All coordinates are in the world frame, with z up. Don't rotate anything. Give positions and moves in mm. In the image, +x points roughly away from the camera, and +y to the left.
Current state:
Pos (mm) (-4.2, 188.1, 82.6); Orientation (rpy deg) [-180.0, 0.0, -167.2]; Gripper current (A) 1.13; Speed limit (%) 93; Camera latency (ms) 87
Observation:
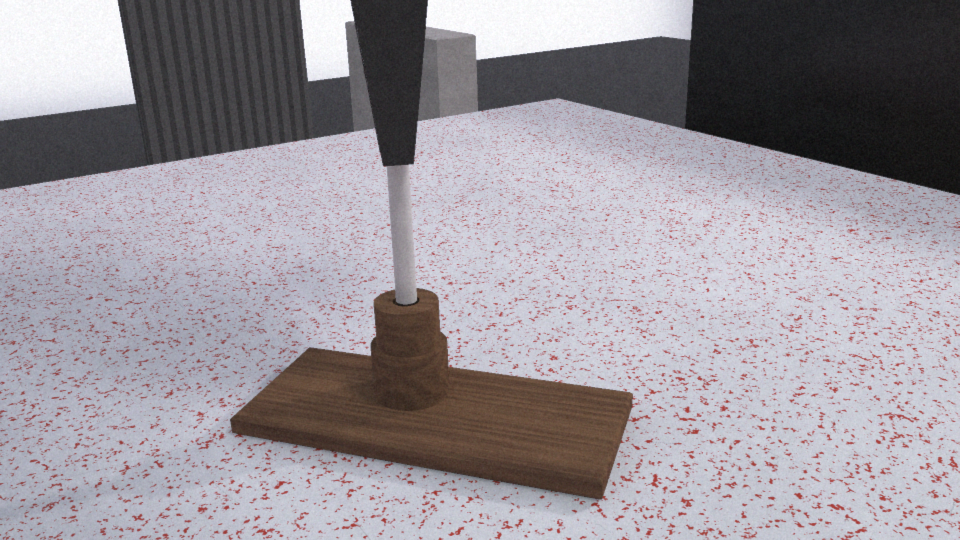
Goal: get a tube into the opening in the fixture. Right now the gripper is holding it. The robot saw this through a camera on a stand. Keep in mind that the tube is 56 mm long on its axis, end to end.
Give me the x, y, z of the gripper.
(-4.2, 188.1, 82.6)

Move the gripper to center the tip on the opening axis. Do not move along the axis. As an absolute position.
(-4.4, 188.2, 82.6)

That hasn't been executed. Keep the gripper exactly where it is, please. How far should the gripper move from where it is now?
(0.0, 0.0, 0.0)
